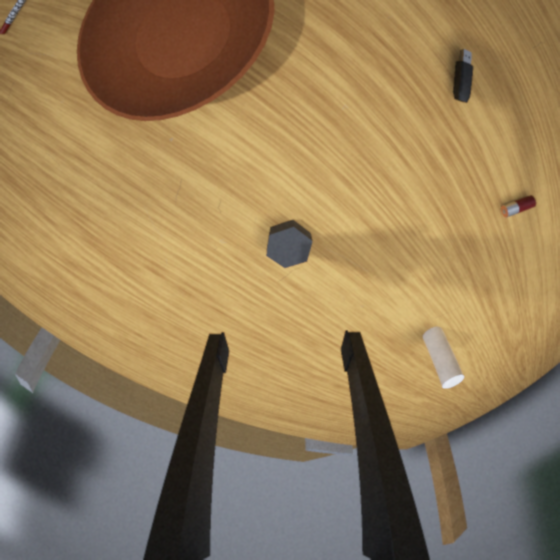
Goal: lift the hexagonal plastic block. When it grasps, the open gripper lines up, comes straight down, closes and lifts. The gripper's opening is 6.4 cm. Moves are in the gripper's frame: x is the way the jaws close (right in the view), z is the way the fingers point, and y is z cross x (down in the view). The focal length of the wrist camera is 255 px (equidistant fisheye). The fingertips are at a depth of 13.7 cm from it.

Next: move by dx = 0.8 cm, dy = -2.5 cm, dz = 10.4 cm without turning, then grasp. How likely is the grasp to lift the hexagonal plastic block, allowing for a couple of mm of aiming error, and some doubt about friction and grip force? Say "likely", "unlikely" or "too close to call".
unlikely
